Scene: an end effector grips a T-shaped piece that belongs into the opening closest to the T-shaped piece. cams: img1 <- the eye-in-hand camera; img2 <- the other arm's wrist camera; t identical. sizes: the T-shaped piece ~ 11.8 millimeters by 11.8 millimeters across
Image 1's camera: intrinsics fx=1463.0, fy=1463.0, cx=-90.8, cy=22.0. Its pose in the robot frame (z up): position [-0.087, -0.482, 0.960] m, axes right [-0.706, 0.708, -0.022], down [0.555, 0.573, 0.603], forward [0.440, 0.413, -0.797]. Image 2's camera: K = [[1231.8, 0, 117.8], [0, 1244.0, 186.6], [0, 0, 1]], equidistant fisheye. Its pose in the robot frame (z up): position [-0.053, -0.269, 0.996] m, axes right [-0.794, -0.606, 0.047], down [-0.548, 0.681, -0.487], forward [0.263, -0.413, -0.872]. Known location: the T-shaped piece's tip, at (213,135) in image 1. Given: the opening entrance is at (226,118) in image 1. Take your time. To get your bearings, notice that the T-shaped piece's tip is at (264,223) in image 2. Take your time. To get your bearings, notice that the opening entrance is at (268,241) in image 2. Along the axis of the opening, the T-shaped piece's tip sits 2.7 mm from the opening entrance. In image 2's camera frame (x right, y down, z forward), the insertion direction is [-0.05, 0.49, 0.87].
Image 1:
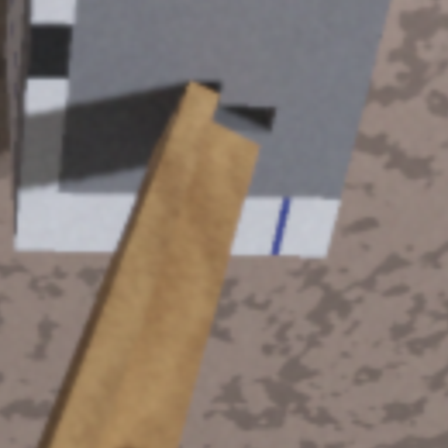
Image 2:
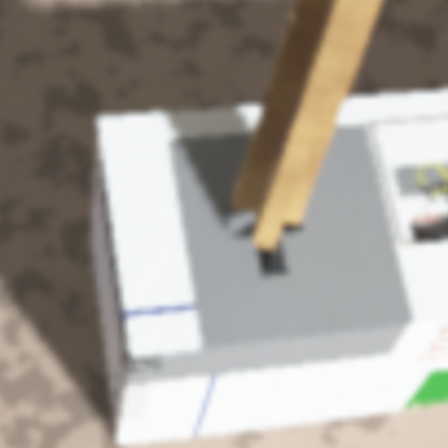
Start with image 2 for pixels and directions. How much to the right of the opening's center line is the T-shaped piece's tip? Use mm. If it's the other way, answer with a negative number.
-1.5
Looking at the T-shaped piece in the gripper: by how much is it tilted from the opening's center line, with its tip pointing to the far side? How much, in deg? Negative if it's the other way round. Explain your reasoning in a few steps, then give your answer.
Tip at (264,223)
30 mm back along its center line: (314,80)
If it were straight, that would be at (295,128)
The difference has a component of 59.8 px to the far side
At about 5.49 px/mm, that's 59.8 / 5.49 = 10.9 mm
Its rear end leans asin(10.9 / 30) = 21° that way, so its tip points to the near side
So: -21
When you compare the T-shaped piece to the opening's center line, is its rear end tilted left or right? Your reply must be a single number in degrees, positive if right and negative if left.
+1
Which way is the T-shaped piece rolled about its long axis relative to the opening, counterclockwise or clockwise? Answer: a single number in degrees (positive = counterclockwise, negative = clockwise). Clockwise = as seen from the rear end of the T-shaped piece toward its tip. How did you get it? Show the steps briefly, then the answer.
Across its tip, its midline runs from (230,215) to (298,231)
Matched to the opening, that would run from (231,222) to (296,224)
So it's rolled about 17° clockwise
So: -17
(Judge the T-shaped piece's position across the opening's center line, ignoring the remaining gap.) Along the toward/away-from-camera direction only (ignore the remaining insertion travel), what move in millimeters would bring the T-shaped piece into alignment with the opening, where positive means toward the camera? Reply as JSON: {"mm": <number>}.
{"mm": 1.5}
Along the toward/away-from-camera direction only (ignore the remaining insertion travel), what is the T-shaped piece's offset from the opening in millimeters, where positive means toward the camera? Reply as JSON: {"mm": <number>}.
{"mm": -1.5}
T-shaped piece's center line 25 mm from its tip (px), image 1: (179,236)
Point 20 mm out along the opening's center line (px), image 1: (250,225)
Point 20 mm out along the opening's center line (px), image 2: (287,183)
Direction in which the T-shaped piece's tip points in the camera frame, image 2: [-0.18, 0.74, 0.64]
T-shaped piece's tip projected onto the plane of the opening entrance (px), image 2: (262,231)
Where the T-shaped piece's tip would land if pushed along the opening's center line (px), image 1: (210,121)
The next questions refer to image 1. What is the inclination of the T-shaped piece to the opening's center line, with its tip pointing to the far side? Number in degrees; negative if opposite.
+16
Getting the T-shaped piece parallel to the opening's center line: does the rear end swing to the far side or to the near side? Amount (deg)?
16° to the far side
